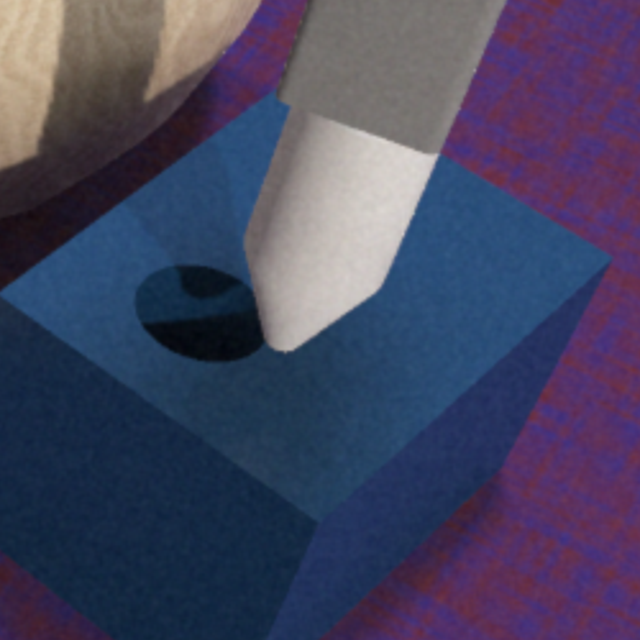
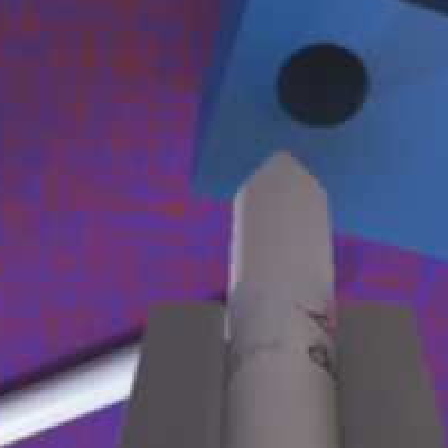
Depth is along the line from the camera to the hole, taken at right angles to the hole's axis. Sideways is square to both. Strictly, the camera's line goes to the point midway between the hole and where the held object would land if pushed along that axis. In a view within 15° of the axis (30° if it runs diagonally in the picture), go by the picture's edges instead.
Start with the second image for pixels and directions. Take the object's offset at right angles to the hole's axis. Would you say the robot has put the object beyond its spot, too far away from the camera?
Yes
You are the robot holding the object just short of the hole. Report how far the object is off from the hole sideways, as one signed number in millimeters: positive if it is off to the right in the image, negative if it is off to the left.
-7.2 mm
